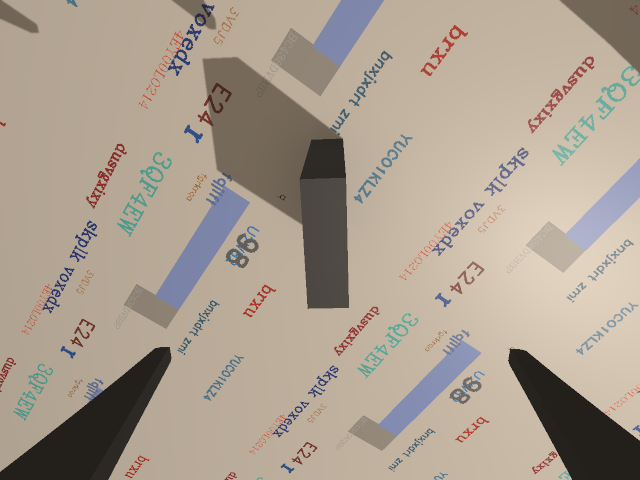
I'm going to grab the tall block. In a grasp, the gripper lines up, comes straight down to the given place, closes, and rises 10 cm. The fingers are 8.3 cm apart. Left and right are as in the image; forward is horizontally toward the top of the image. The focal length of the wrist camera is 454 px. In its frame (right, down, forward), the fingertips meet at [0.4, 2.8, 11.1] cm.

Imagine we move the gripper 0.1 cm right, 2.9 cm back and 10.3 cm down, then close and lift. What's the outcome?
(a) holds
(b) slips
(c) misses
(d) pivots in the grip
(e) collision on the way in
a
